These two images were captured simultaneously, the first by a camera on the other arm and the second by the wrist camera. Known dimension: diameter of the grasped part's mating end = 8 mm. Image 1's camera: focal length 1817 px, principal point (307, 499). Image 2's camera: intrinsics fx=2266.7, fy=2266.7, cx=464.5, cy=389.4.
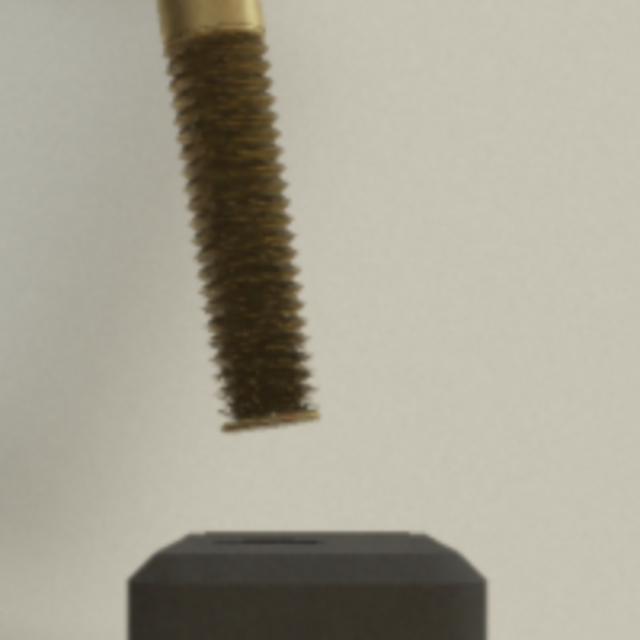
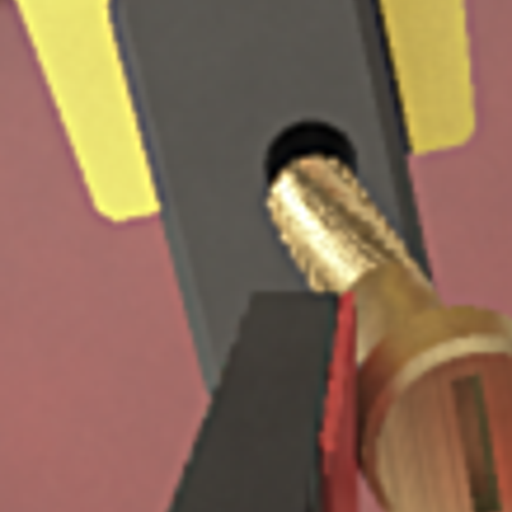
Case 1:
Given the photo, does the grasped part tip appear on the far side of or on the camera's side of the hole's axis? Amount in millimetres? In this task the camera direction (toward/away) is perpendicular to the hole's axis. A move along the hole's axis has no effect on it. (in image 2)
0 mm

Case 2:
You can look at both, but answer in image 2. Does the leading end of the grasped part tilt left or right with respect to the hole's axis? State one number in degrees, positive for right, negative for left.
-8.5

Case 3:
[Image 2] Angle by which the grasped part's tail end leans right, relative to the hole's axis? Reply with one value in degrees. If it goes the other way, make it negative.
8.5

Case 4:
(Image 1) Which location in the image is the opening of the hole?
(267, 541)

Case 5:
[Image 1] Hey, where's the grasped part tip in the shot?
(271, 426)

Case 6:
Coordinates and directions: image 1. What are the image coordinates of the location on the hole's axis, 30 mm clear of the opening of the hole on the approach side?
(267, 135)

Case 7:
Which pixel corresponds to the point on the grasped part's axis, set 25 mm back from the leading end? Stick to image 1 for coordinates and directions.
(222, 93)

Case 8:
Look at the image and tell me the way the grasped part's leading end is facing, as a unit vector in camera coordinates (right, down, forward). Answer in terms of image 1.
[0.15, 0.99, 0.00]

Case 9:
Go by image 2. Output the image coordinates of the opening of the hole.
(311, 165)

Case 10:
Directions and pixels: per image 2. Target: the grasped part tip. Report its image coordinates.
(313, 199)

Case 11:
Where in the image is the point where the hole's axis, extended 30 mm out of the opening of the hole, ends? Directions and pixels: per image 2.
(329, 280)

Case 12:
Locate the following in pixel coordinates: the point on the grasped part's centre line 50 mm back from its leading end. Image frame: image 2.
(457, 417)

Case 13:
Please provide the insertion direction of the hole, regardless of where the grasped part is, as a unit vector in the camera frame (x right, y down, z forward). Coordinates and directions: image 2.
[-0.11, -0.39, 0.91]

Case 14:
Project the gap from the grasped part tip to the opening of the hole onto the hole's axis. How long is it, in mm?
9 mm

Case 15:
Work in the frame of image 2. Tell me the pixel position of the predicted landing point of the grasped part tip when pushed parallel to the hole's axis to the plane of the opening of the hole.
(308, 169)

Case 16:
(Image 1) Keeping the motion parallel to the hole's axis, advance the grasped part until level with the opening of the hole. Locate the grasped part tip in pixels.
(271, 541)

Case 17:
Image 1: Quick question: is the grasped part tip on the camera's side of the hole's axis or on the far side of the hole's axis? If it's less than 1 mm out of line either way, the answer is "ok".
ok
